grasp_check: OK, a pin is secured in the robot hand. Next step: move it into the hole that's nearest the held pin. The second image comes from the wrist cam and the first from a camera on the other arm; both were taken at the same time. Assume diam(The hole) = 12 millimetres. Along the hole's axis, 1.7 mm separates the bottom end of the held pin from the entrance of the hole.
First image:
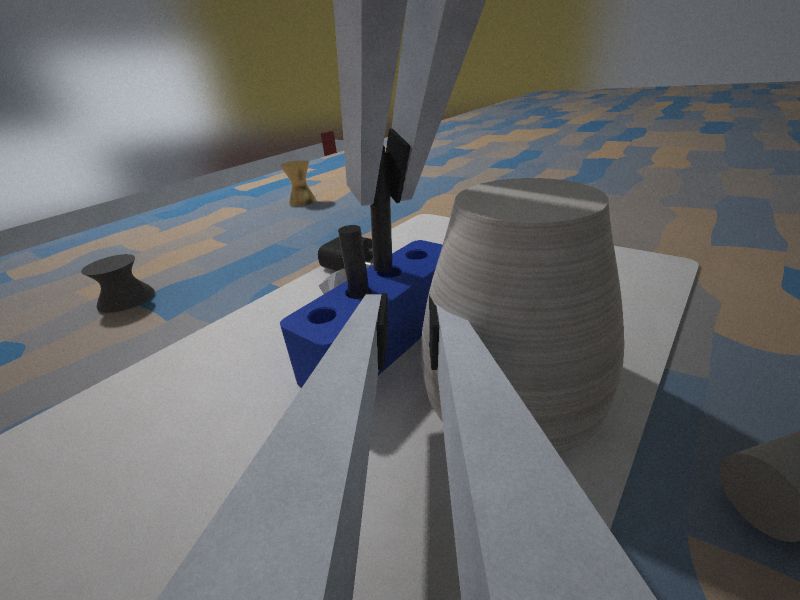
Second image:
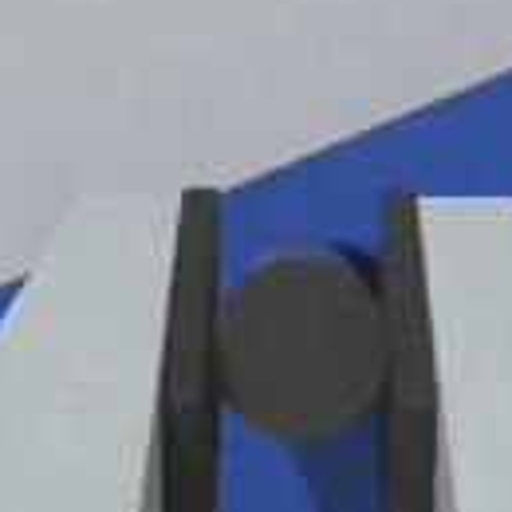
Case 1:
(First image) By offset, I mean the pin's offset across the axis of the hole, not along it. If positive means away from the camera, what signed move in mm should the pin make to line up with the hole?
-0.8 mm
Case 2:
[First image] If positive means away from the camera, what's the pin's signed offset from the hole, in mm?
+0.8 mm
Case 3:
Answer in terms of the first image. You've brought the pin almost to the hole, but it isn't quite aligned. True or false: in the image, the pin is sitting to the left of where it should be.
True
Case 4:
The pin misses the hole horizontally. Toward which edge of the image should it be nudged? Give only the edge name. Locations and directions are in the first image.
right
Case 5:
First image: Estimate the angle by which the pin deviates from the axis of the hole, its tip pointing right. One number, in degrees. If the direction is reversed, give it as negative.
-3.9
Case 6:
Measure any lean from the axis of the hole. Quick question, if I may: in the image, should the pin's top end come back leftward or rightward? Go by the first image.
It should come back 3.9° leftward.
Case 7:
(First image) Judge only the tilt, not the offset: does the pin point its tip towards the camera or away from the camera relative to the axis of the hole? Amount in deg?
towards, 6.3 deg
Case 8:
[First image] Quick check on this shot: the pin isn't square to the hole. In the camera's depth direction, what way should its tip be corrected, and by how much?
Away from the camera, 6.3°
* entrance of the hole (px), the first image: [390, 271]
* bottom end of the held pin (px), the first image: [383, 268]
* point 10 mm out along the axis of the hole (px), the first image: [388, 253]
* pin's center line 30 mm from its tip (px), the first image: [380, 208]
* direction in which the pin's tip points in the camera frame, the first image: [0.02, 0.91, 0.41]
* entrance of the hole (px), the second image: [340, 330]
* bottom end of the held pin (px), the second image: [300, 304]
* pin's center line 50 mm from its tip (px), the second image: [298, 343]
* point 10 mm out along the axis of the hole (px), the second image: [327, 348]
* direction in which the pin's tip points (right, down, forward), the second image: [0.02, -0.01, 1.00]
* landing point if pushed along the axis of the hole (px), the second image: [303, 302]
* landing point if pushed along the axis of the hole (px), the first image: [383, 271]
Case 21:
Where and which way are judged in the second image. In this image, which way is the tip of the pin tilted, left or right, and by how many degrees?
Left, 6.1 degrees
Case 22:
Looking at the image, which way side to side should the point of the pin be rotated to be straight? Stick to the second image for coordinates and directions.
Right
